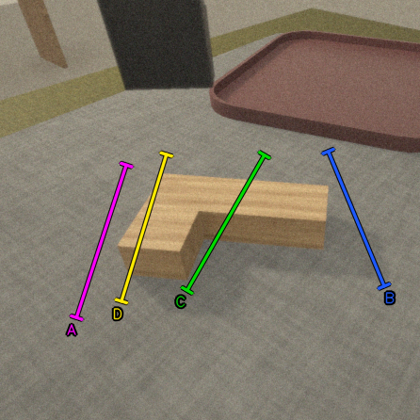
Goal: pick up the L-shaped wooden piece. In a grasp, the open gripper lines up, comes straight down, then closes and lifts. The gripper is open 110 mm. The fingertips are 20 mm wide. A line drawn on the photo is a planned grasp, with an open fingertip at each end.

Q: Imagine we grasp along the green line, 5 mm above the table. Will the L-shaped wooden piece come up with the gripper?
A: Yes
